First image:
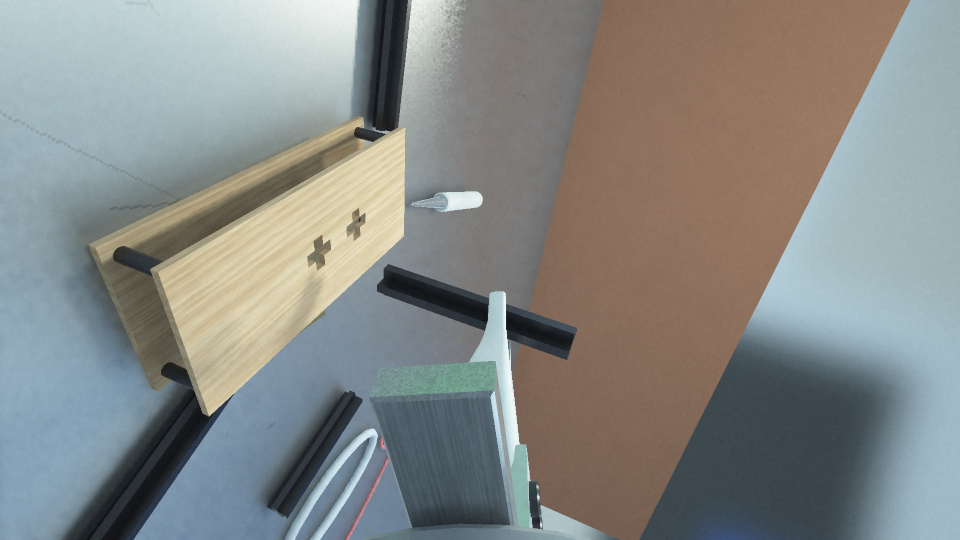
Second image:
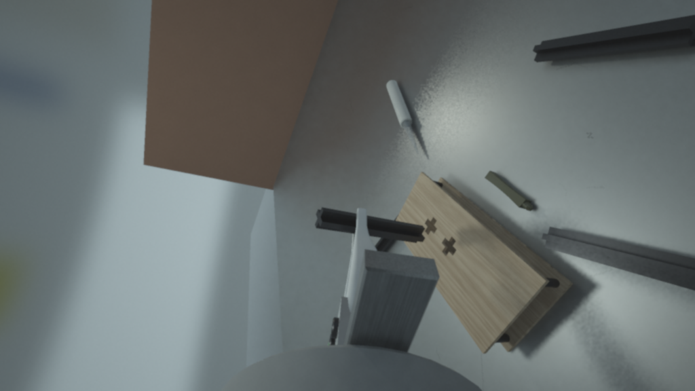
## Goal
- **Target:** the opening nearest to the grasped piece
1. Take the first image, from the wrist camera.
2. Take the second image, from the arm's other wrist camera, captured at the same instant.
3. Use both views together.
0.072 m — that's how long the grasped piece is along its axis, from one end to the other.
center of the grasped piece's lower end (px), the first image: [385, 279]
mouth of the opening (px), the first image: [319, 253]
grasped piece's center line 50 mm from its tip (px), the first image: [510, 322]
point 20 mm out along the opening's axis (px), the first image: [364, 268]
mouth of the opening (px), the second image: [448, 246]
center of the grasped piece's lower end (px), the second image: [419, 234]
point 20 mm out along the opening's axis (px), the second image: [427, 243]
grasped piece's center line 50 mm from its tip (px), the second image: [353, 223]
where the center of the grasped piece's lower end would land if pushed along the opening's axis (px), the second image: [449, 239]
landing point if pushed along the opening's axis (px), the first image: [325, 258]

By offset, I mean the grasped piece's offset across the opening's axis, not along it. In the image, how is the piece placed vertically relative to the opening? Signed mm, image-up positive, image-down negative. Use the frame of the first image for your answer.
-1.2 mm

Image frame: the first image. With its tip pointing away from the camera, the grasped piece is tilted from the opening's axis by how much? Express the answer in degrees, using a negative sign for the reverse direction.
0

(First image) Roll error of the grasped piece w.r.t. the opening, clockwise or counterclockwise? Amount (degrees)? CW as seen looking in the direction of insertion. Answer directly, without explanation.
clockwise, 1°

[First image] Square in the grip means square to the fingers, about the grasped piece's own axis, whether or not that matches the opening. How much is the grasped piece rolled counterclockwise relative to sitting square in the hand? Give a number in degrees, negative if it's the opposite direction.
0

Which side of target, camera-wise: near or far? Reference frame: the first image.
Far.
